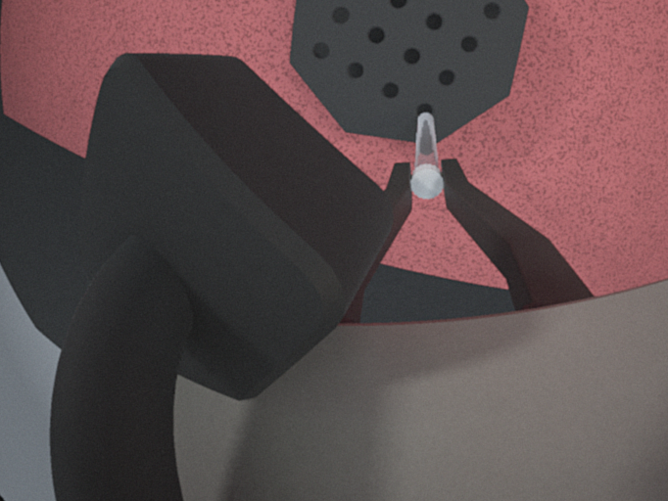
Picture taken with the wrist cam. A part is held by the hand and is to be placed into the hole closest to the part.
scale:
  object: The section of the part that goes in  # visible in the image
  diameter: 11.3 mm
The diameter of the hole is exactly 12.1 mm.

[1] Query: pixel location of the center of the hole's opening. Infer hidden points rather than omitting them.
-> (424, 111)
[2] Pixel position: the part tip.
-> (425, 120)
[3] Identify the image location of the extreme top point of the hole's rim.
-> (424, 104)
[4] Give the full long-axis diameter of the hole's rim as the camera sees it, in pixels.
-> 16 px
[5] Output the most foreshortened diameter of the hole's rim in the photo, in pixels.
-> 15 px
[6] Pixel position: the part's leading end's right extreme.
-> (432, 119)
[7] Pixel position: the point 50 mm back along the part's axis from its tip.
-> (426, 141)
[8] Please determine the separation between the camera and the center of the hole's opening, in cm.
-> 26.0 cm
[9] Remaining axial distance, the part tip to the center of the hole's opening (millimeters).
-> Unclear when looking along the axis: about 0 to 23 mm. A side view would settle it.
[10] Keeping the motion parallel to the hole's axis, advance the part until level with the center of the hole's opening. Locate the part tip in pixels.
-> (424, 113)
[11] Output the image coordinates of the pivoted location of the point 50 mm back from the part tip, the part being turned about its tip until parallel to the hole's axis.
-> (428, 143)
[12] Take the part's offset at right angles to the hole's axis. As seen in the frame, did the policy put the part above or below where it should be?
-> Below
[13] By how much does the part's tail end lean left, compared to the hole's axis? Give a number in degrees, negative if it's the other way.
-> 1
